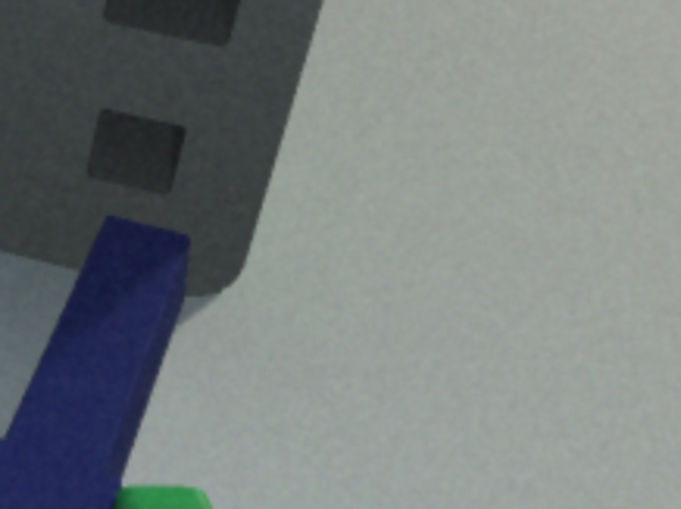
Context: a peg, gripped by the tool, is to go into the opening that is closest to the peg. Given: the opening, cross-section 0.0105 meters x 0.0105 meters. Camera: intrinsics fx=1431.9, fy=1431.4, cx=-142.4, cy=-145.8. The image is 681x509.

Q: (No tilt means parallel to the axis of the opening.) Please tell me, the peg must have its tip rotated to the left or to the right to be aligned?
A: To the left.
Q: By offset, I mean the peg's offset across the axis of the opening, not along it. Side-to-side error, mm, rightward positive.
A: 2.2 mm
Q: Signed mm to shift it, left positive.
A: 2.2 mm
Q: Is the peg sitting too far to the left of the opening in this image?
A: No
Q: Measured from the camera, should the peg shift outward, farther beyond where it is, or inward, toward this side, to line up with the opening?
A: Inward
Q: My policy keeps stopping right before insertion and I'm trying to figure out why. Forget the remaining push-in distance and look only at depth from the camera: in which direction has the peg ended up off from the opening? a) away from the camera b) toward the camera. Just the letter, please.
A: a
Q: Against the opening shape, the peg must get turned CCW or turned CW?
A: CW
